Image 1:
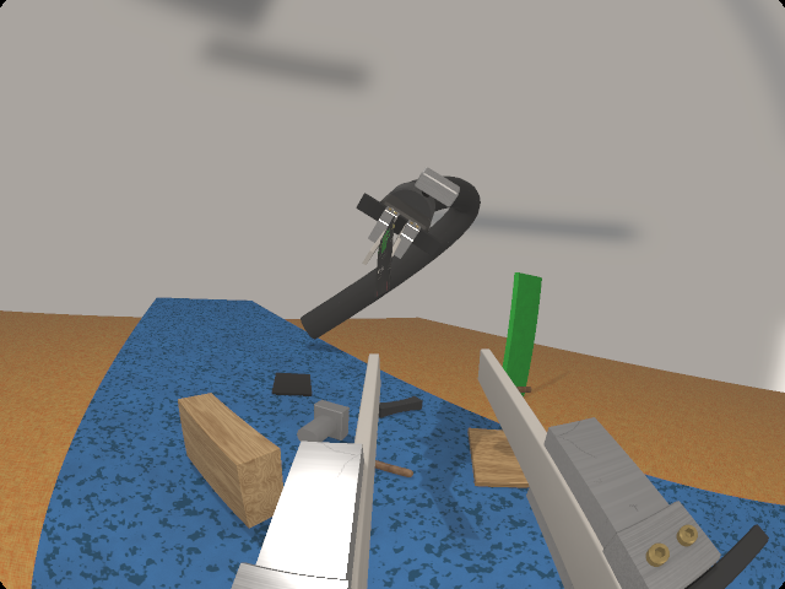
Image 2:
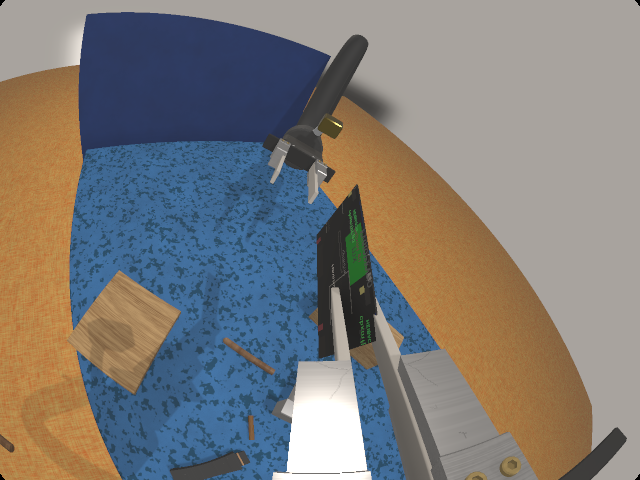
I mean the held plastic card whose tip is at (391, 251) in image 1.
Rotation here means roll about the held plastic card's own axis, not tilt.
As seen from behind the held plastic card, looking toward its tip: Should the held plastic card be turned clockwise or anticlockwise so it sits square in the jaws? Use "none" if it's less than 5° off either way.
Anticlockwise

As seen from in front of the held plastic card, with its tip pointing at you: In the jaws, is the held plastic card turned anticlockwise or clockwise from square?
Anticlockwise

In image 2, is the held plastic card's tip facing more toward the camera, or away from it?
Away
